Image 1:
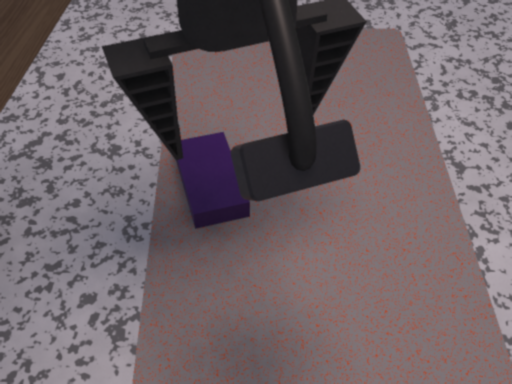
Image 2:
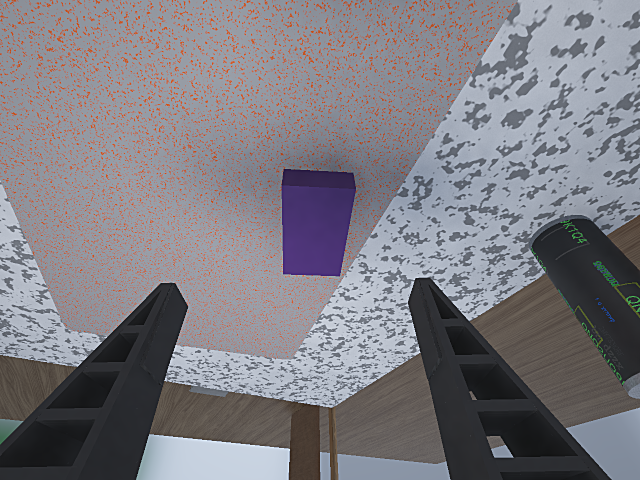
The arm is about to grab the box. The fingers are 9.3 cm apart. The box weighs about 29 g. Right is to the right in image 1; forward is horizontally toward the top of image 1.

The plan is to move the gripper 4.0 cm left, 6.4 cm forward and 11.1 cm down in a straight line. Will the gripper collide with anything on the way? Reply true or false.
false
